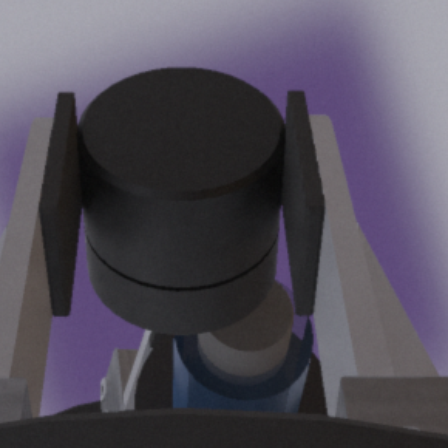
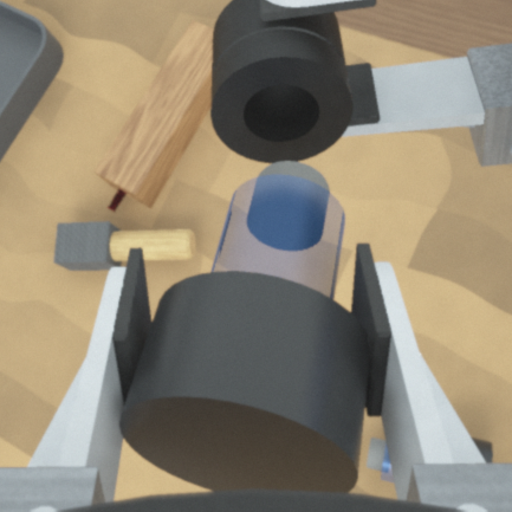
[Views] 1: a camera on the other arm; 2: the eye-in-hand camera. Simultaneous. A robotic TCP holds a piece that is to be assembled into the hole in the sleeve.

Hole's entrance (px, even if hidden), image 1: x=182, y=258
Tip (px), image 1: x=246, y=308
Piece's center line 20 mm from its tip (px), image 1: x=238, y=370
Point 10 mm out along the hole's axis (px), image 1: x=182, y=306
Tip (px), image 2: x=293, y=185
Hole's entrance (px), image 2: x=281, y=114
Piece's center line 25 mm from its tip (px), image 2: x=269, y=296
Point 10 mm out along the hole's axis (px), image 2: x=284, y=152
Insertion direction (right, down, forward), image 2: [0.01, -0.74, 0.67]
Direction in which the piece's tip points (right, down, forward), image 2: [0.22, -0.74, 0.64]
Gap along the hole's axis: 9.7 mm
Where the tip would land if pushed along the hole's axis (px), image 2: x=290, y=149
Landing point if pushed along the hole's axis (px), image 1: x=249, y=261
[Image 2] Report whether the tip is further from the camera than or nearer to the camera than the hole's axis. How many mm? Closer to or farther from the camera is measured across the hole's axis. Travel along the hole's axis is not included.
9.3 mm further
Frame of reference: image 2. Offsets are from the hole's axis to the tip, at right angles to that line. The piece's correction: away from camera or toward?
Toward the camera.
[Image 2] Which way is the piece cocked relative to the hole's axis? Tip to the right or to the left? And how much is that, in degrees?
12 degrees right
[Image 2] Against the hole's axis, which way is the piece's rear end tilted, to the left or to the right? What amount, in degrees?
12 degrees left
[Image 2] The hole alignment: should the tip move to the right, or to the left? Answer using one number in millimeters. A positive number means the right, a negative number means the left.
-1.2
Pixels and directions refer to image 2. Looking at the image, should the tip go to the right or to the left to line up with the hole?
Left
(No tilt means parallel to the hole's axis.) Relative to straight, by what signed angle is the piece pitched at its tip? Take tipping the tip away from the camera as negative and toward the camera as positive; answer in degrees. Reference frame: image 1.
+12°
